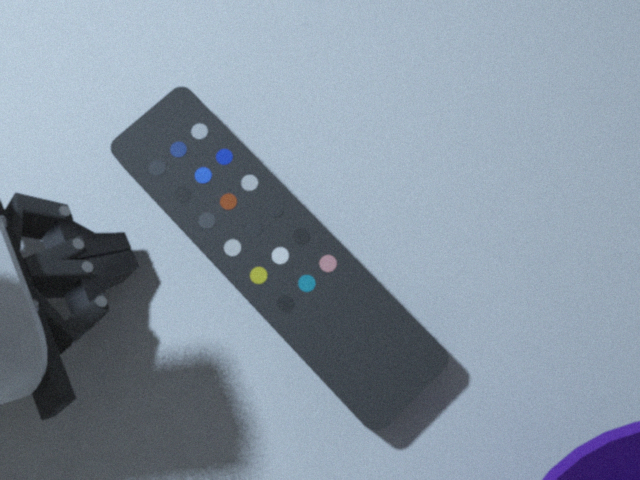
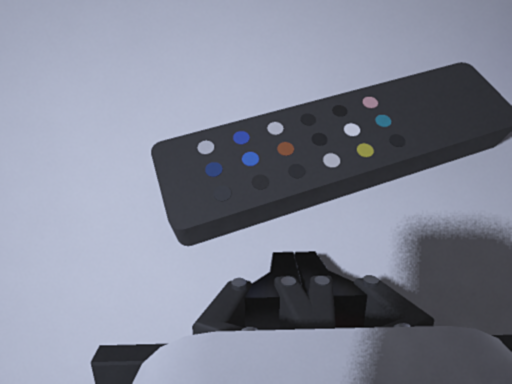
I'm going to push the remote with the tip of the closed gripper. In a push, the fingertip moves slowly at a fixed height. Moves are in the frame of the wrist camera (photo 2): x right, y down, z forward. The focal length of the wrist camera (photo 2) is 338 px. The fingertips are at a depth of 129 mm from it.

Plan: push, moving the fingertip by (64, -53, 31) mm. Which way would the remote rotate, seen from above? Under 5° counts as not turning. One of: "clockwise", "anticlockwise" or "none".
anticlockwise

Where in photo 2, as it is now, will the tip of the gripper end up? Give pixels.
(421, 144)

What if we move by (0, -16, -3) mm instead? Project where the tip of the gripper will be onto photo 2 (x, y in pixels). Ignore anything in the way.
(294, 230)

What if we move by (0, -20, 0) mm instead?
(293, 219)
